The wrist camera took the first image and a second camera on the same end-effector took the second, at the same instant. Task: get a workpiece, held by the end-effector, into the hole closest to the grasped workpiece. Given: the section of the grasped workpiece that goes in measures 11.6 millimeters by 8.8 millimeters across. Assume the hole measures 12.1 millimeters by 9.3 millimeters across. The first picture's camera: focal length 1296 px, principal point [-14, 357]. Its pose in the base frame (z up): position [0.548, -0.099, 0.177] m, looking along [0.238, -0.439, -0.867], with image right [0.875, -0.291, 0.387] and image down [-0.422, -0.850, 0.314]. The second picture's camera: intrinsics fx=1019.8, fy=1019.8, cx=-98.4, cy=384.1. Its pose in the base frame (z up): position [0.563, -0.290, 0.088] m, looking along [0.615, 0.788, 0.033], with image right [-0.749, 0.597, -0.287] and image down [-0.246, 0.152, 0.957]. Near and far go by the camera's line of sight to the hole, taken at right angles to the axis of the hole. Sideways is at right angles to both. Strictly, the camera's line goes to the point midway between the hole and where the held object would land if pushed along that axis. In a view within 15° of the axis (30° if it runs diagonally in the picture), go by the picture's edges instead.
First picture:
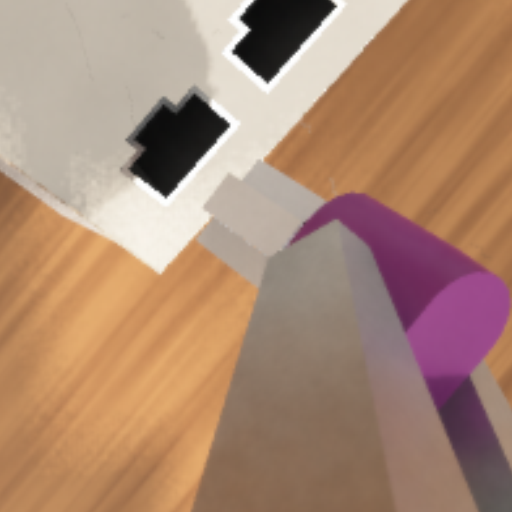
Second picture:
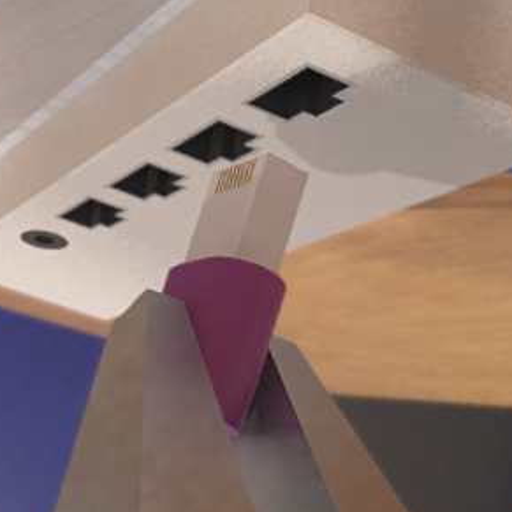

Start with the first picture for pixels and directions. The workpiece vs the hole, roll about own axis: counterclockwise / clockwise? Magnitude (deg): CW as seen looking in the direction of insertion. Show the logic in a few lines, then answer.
Across its tip, its midline runs from [211, 252] to [274, 171]
Matched to the hole, that would run from [211, 252] to [274, 171]
So it's rolled about 0°
Answer: 0°

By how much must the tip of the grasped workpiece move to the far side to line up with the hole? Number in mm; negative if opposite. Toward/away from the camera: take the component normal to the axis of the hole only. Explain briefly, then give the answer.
The first picture: tip at [242, 212], hole at [179, 147]
The second picture: tip at [260, 171], hole at [297, 94]
Let g be the gap along the axis, d the offset away from the first picture's camera, and s the offset to the right in the first picture
s ≈ 0.3 mm
In the first picture it looks 10.5 mm out along the axis: 0.52 g + 0.85 d = 10.5
In the second picture it looks 9.9 mm out along the axis: 0.86 g - 0.36 d + 0.37 s = 9.9
Solving: g = 13.2 mm, d = 4.3 mm
Answer: -4.3

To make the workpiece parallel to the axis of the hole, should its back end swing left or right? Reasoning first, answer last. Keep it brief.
Tip at [242, 212]
30 mm back along its center line: [407, 327]
If it were straight, that would be at [364, 343]
The difference has a component of 43.2 px right
At about 10.54 px/mm, that's 43.2 / 10.54 = 4.1 mm
Its back end leans asin(4.1 / 30) = 8° that way, so its tip points left
Answer: Left
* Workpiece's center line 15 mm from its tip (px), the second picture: [226, 276]
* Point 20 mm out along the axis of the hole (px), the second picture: [278, 229]
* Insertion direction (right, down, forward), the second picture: [0.21, -0.95, 0.22]
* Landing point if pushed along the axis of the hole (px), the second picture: [273, 82]
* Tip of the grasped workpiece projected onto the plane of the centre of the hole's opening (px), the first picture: [201, 167]

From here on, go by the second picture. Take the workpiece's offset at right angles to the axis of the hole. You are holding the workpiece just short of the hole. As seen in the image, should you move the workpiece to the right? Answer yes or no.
Yes

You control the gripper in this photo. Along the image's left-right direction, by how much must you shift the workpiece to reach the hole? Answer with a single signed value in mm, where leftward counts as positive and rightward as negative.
-3.3 mm

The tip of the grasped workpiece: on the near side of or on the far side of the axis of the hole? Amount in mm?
2.7 mm to the near side

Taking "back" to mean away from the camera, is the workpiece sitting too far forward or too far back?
too far forward
